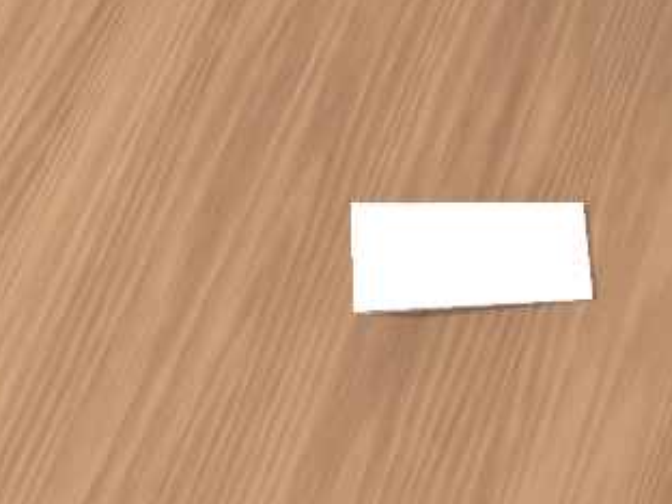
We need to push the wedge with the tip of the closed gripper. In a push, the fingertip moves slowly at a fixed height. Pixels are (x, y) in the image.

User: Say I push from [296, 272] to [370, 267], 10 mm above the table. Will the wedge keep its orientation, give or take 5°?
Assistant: Yes.
